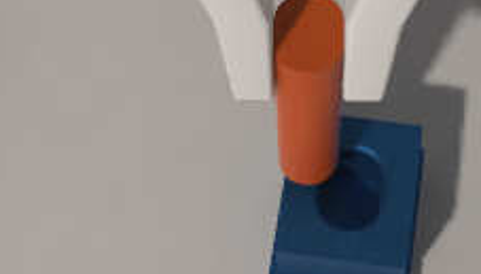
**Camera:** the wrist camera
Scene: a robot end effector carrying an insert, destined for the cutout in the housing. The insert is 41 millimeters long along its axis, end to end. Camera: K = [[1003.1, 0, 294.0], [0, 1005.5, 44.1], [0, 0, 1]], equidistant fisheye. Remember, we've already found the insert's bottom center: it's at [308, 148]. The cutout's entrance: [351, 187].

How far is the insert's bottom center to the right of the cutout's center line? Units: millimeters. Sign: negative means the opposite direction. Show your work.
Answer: Bottom at [308, 148], cutout at [351, 187]
Gap along the axis ≈ 4.3 mm
Pushed straight in, it lands at [308, 155]
Its miss has a component of 43.9 px to the left
Scale that way ≈ 5.05 px/mm
Offset = 43.9 / 5.05 = 8.7 mm
Answer: -8.7

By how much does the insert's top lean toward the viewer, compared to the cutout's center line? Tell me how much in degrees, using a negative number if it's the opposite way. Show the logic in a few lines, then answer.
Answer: Bottom at [308, 148]
30 mm back along its center line: [308, 66]
If it were straight, that would be at [306, 88]
The difference has a component of 23.1 px away from the viewer
At about 5.45 px/mm, that's 23.1 / 5.45 = 4.2 mm
Its top leans asin(4.2 / 30) = 8° that way, so its bottom points toward the viewer
Answer: -8

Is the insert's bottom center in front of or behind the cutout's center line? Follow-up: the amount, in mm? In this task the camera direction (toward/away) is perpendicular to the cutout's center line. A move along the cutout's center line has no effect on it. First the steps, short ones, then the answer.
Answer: Bottom at [308, 148], cutout at [351, 187]
Gap along the axis ≈ 4.3 mm
Pushed straight in, it lands at [308, 155]
Its miss has a component of 30.3 px away from the viewer
Scale that way ≈ 4.79 px/mm
Offset = 30.3 / 4.79 = 6.3 mm
Answer: Behind, 6.3 mm

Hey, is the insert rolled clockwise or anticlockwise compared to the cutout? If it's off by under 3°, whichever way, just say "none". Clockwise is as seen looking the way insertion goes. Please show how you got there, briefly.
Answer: Across its bottom, its midline runs from [278, 148] to [337, 148]
Matched to the cutout, that would run from [279, 144] to [337, 152]
So it's rolled about 8° anticlockwise
Answer: Anticlockwise

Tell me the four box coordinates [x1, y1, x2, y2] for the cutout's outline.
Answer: [318, 148, 383, 228]

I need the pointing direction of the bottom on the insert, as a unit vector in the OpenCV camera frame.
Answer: [0.01, 0.55, 0.83]

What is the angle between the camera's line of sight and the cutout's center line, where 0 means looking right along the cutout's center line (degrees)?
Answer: 17°
